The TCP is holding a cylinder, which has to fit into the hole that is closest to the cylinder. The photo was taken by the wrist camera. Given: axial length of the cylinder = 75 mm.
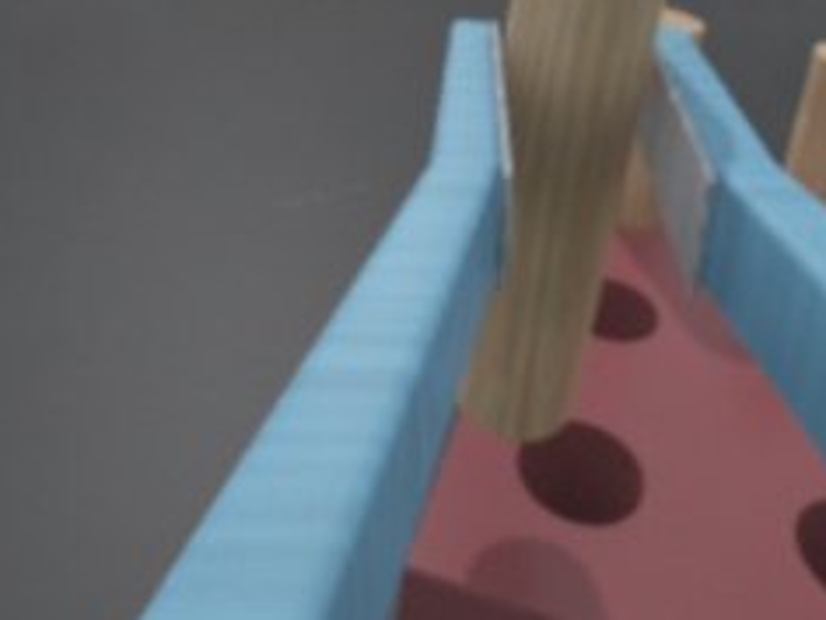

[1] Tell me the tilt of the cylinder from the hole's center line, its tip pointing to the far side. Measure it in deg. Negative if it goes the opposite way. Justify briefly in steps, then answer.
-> If it were straight, the cylinder would be seen about 49° from end-on
It's seen about 44° from end-on
Its rear end leans 49 - 44 = 5° to the near side, so its tip points to the far side
Answer: +5
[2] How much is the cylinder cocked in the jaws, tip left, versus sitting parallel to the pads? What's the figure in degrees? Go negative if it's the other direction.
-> +6
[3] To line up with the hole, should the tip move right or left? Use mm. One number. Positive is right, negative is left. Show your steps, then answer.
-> Tip at (513, 388), hole at (580, 469)
Gap along the axis ≈ 17.9 mm
Pushed straight in, it lands at (497, 483)
Its miss has a component of 79.8 px left
Scale that way ≈ 6.51 px/mm
Offset = 79.8 / 6.51 = 12.3 mm
Answer: +12.3
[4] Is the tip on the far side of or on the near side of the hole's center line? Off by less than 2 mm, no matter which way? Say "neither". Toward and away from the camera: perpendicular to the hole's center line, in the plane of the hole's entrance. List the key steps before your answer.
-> Tip at (513, 388), hole at (580, 469)
Gap along the axis ≈ 17.9 mm
Pushed straight in, it lands at (497, 483)
Its miss has a component of 36.4 px to the near side
Scale that way ≈ 5.09 px/mm
Offset = 36.4 / 5.09 = 7.2 mm
Answer: near side
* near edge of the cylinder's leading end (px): (500, 437)
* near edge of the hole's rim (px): (573, 523)
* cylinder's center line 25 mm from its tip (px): (539, 252)
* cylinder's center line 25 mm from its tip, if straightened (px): (537, 242)
